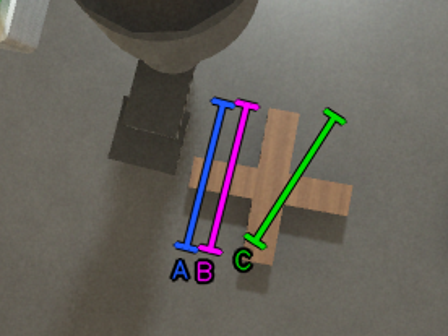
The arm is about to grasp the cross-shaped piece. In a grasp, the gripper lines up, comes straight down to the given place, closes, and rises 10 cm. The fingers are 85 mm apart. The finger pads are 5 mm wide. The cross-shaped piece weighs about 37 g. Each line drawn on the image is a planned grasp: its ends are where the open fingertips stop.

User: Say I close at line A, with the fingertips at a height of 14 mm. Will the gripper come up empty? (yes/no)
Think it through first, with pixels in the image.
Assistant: Open fingertips: (186, 247) and (223, 103)
Way in: clear.
The fingers overlap it by 8 mm from their tips.
Width at the pads: 17 mm
Once gripped, the pads press on it head-on.
Weight: about 37 g
Center of mass: (270, 186), 38 mm horizontally from the middle of where it's gripped
The pads can hold that.
Answer: no
